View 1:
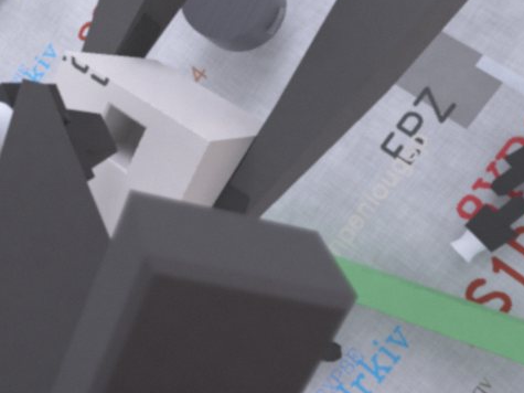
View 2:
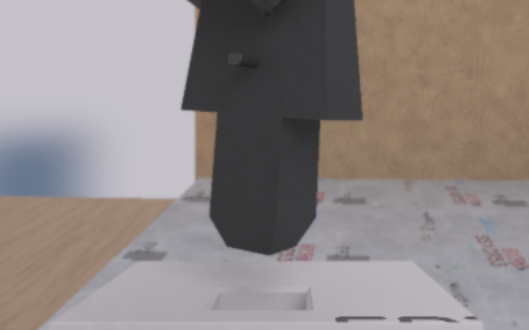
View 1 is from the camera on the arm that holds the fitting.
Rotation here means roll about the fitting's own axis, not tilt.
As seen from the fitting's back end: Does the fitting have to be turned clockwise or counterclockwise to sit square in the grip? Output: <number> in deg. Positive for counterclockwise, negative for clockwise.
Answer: 30.0

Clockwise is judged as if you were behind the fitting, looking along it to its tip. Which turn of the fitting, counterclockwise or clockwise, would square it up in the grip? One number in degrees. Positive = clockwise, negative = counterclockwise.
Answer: -30.0

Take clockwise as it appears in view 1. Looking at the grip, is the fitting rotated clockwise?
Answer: yes

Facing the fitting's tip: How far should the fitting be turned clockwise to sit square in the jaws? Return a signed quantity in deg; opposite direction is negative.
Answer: 30.0
